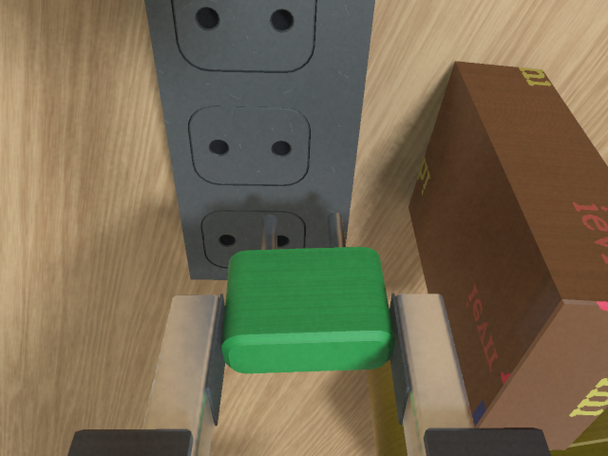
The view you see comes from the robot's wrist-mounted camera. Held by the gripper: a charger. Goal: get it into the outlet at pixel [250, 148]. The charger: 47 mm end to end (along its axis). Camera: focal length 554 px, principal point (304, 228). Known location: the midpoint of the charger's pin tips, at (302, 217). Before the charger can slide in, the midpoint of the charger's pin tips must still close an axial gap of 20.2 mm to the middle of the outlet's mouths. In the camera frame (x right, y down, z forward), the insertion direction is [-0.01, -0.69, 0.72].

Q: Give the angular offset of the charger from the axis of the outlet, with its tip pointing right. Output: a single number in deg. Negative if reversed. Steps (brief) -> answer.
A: Tip at (302, 217)
30 mm back along its center line: (306, 298)
If it were straight, that would be at (303, 298)
The difference has a component of 2.4 px right
At about 3.94 px/mm, that's 2.4 / 3.94 = 0.6 mm
Its tail end leans asin(0.6 / 30) = 1° that way, so its tip points left
Final answer: -1

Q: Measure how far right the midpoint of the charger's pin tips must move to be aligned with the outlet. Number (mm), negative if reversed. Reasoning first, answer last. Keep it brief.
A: Tip at (302, 217), outlet at (250, 148)
Gap along the axis ≈ 20.2 mm
Pushed straight in, it lands at (301, 174)
Its miss has a component of 52.1 px right
Scale that way ≈ 3.21 px/mm
Offset = 52.1 / 3.21 = 16.2 mm
Final answer: -16.2

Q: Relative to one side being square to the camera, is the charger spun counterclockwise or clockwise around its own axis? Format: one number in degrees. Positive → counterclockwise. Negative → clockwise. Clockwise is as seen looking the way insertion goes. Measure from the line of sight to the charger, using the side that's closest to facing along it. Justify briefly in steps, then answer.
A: Across its tip, its midline runs from (262, 218) to (341, 216)
Square to the camera, that would run from (262, 219) to (341, 215)
So it's rolled about 1° clockwise
Final answer: -1

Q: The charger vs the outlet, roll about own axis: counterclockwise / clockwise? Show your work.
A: Across its tip, its midline runs from (262, 218) to (341, 216)
Matched to the outlet, that would run from (262, 217) to (341, 217)
So it's rolled about 2° counterclockwise
Final answer: Counterclockwise

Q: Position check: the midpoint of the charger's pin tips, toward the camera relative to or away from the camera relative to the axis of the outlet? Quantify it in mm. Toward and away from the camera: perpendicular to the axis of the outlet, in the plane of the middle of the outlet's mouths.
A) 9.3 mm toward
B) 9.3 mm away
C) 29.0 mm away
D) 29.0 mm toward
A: B

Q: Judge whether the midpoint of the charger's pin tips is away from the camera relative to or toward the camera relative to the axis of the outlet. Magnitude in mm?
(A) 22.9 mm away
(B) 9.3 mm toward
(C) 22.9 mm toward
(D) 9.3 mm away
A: D

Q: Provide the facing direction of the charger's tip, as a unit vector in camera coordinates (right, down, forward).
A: [-0.03, -0.70, 0.71]
